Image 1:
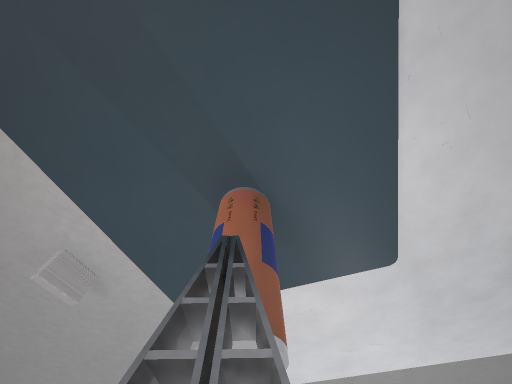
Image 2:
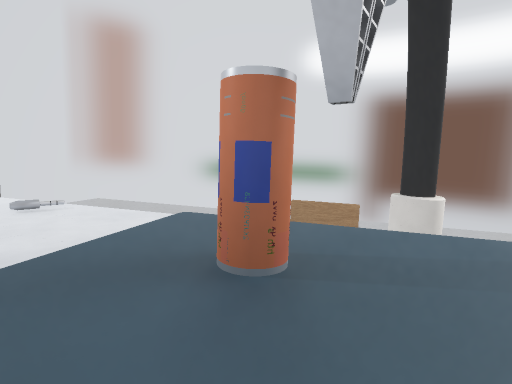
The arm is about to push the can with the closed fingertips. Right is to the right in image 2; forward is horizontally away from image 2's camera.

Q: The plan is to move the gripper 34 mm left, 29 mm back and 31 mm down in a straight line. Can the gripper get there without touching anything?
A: Yes.
